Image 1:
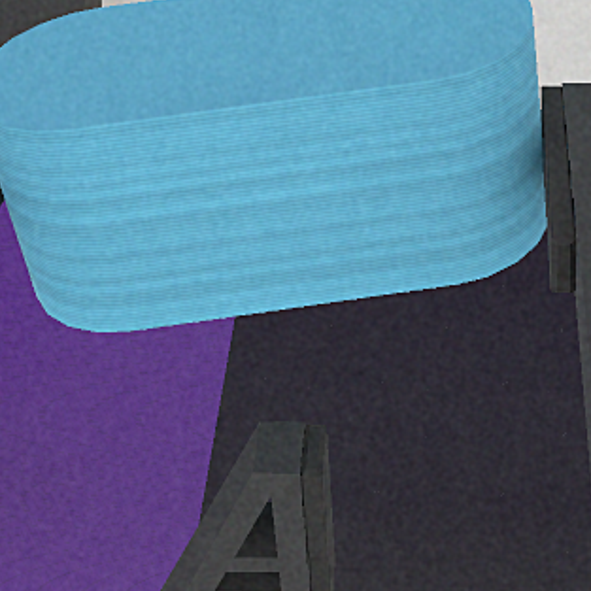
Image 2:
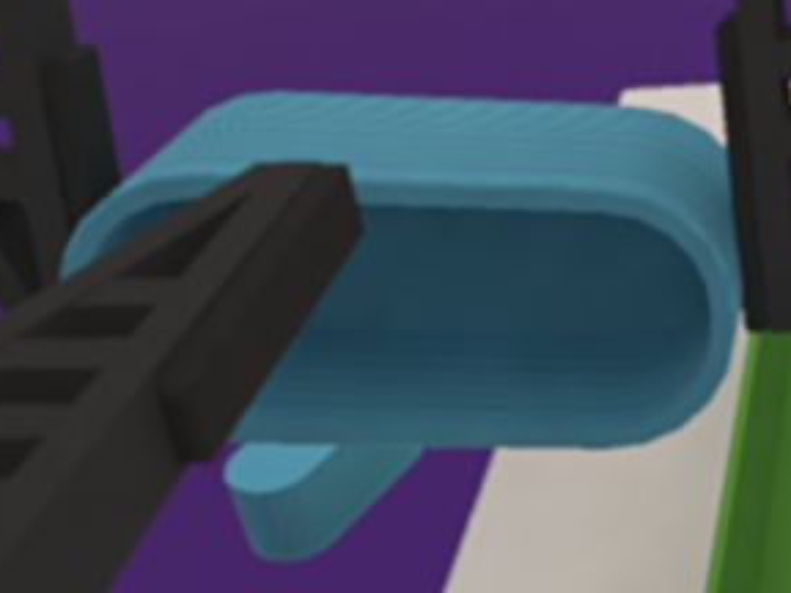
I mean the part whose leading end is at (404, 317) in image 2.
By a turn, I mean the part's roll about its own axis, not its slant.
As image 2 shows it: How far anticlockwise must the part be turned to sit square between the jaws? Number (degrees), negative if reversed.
+7
